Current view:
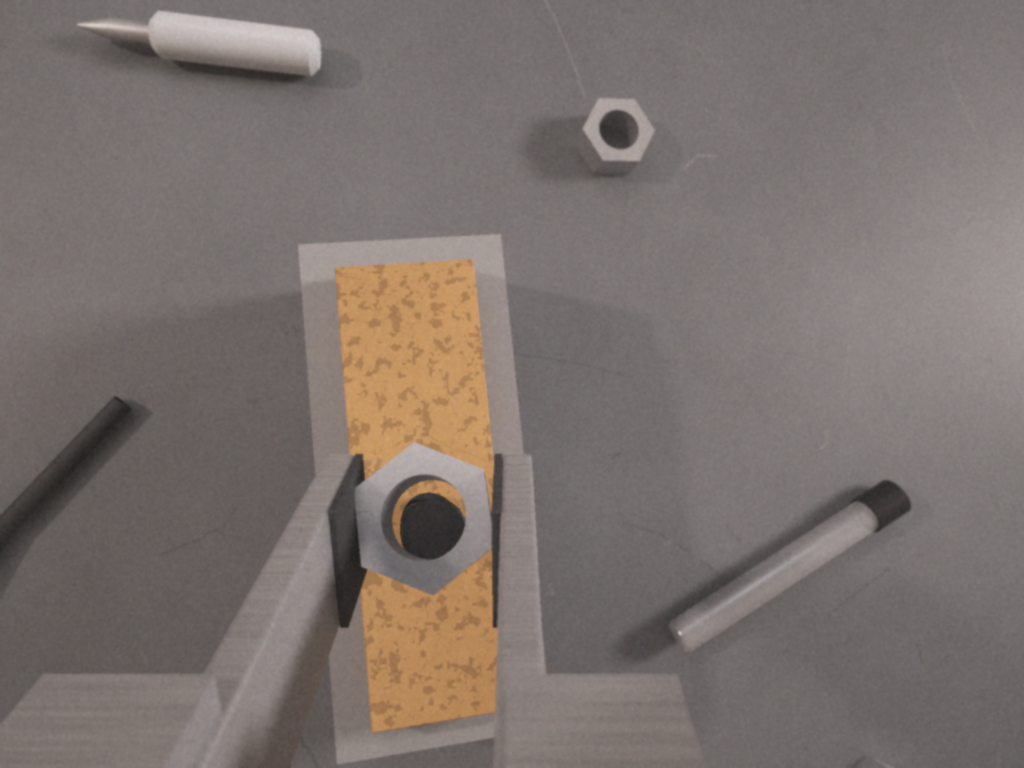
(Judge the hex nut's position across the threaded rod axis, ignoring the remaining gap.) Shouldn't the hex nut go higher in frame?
No
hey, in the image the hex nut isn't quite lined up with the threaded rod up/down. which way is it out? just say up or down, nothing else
up
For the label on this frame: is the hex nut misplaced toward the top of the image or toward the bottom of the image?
Top
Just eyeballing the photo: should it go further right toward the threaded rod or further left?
It should go further right.
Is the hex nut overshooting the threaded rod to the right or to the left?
left
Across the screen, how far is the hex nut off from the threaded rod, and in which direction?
1.0 mm to the left
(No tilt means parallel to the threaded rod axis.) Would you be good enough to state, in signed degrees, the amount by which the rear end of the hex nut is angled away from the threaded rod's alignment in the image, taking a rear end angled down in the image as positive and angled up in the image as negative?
-6°
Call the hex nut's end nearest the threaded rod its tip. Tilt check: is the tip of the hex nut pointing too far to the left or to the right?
right
